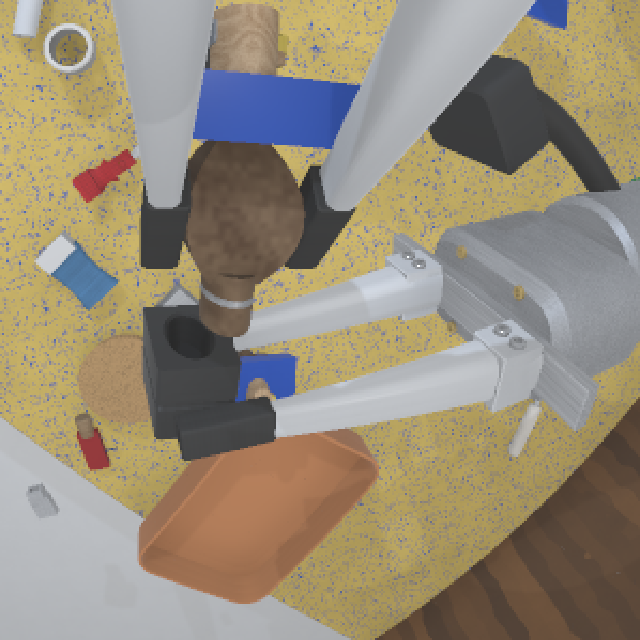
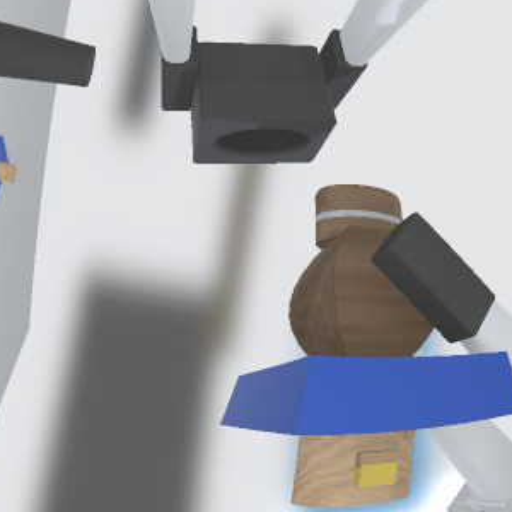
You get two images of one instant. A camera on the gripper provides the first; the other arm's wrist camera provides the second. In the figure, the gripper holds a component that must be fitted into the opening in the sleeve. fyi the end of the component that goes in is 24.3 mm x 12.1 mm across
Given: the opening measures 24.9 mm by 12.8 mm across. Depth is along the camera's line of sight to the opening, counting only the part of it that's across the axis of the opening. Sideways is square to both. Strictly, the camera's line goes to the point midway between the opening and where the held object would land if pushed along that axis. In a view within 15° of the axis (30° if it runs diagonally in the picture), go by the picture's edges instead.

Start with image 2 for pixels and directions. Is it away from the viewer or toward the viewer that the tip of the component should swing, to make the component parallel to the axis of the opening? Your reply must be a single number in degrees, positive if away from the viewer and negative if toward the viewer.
-7

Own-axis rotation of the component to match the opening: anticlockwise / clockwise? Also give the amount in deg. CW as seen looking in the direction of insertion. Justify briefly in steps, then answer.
Across its tip, its midline runs from x=319, y=190 to x=395, y=202
Matched to the opening, that would run from x=317, y=191 to x=397, y=200
So it's rolled about 4° clockwise
=> 4° anticlockwise

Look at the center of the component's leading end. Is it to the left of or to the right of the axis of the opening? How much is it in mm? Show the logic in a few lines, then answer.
Tip at x=358, y=196, opening at x=262, y=143
Gap along the axis ≈ 17.8 mm
Pushed straight in, it lands at x=345, y=136
Its miss has a component of 82.6 px to the right
Scale that way ≈ 3.69 px/mm
Offset = 82.6 / 3.69 = 22.4 mm
=> 22.4 mm right

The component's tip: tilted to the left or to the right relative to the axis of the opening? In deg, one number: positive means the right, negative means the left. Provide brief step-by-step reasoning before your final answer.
Tip at x=358, y=196
50 mm back along its center line: x=361, y=399
If it were straight, that would be at x=388, y=396
The difference has a component of 28.8 px to the left
At about 4.53 px/mm, that's 28.8 / 4.53 = 6.4 mm
Its rear end leans asin(6.4 / 50) = 7° that way, so its tip points to the right
=> +7

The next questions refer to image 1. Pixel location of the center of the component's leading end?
x=223, y=319

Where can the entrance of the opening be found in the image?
x=188, y=334

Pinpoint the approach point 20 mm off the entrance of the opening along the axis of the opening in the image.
x=192, y=272

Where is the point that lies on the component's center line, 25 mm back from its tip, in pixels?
x=232, y=219

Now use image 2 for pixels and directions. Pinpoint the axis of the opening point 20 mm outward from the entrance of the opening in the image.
x=271, y=214

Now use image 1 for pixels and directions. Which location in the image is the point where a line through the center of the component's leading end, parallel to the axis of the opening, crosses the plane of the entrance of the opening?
x=217, y=378
